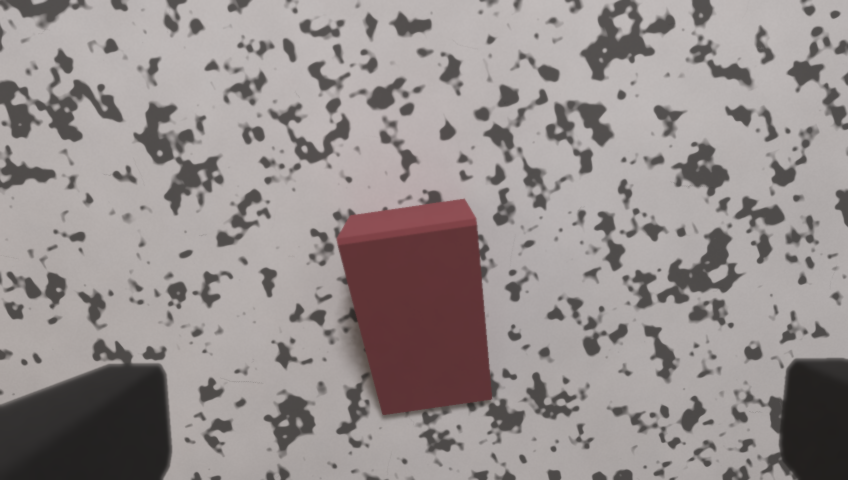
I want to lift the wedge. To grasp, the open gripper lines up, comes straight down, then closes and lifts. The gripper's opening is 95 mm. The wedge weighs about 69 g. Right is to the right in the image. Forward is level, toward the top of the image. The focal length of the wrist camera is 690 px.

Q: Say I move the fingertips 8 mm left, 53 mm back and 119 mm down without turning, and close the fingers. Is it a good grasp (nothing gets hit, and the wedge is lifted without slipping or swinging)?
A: No

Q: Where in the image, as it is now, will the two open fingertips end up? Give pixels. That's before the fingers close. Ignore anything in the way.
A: [277, 407] and [557, 405]

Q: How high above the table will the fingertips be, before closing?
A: 24 mm
